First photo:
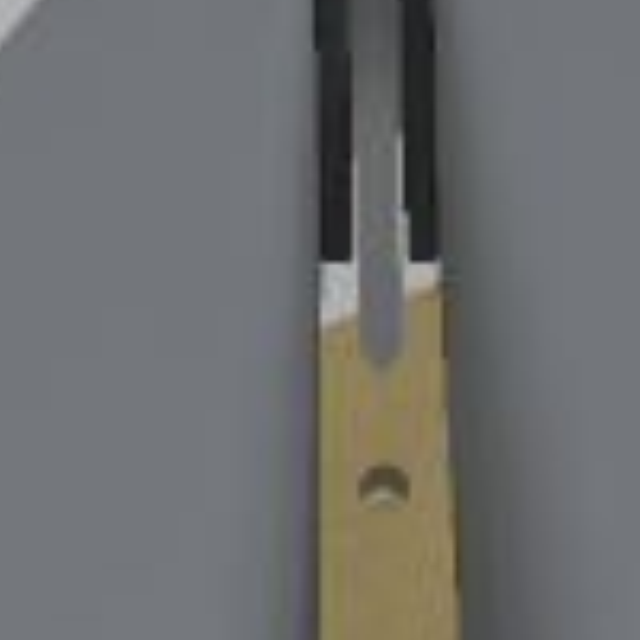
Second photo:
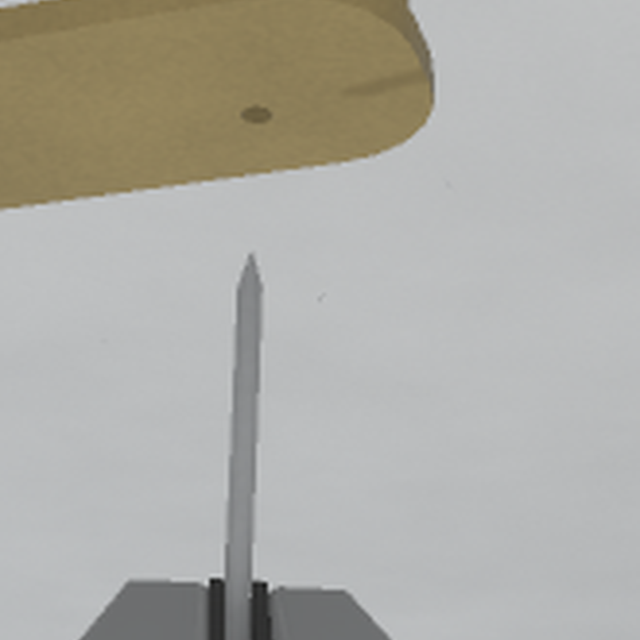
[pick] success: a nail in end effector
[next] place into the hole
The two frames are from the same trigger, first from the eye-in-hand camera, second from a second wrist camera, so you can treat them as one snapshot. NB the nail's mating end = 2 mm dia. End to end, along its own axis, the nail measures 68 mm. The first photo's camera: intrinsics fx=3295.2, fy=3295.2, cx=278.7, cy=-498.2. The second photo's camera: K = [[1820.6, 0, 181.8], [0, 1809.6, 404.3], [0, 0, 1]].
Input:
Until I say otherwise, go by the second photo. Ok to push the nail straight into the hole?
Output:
Yes. It's lined up and straight, so slide it straight in.
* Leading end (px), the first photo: (381, 375)
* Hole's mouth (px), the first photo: (384, 488)
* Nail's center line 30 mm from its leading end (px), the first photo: (374, 39)
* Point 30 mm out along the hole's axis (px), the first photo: (377, 193)
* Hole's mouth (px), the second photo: (256, 115)
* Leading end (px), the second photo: (251, 253)
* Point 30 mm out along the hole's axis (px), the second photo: (242, 459)
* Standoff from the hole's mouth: 12.6 mm
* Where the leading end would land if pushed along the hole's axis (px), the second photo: (256, 115)
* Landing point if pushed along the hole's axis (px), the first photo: (384, 488)
